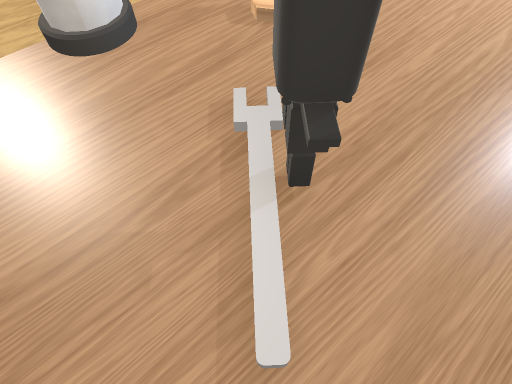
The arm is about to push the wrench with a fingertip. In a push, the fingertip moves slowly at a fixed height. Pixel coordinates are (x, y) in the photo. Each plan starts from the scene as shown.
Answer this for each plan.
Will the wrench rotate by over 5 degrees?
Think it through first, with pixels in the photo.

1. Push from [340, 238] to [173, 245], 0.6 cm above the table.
Center of mass: [262, 182]
Looking along the push, its line passes 4.5 cm left of the center of mass.
Pushing on the left turns it clockwise.
Answer: Yes.

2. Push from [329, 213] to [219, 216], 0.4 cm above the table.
Center of mass: [262, 182]
Looking along the push, its line passes 2.5 cm left of the center of mass.
Pushing on the left turns it clockwise.
Answer: Yes.

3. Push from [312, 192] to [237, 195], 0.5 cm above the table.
Center of mass: [262, 182]
Looking along the push, its line passes 1.0 cm left of the center of mass.
Pushing on the left turns it clockwise.
Answer: Yes.

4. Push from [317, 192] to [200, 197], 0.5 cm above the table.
Center of mass: [262, 182]
Looking along the push, its line passes 1.0 cm left of the center of mass.
Pushing on the left turns it clockwise.
Answer: Yes.

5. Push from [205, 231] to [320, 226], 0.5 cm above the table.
Center of mass: [262, 182]
Looking along the push, its line passes 3.5 cm right of the center of mass.
Pushing on the right turns it counterclockwise.
Answer: Yes.
